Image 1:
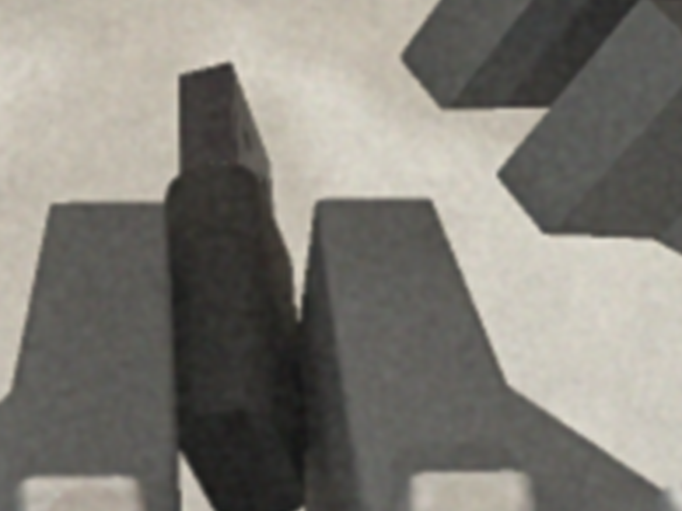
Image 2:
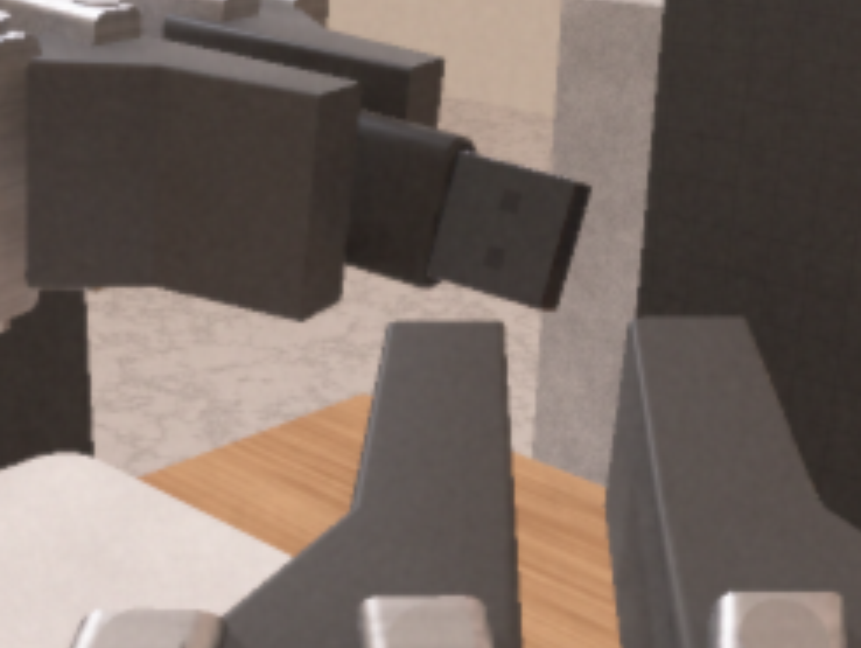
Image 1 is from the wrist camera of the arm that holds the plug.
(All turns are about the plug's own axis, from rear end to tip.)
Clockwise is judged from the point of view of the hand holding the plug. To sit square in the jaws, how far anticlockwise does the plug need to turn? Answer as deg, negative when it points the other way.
-19
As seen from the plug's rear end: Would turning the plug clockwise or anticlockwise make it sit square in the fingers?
clockwise
